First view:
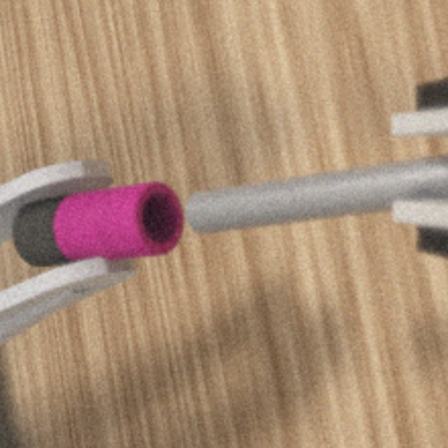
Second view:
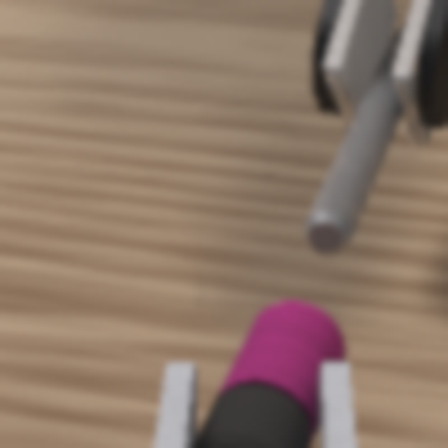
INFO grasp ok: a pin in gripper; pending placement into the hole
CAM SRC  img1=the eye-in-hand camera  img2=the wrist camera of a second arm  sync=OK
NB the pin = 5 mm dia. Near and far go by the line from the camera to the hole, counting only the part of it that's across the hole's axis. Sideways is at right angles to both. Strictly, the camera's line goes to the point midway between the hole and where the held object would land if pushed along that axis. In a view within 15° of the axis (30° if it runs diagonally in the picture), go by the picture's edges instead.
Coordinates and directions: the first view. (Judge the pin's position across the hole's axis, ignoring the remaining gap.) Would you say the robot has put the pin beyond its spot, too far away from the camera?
No
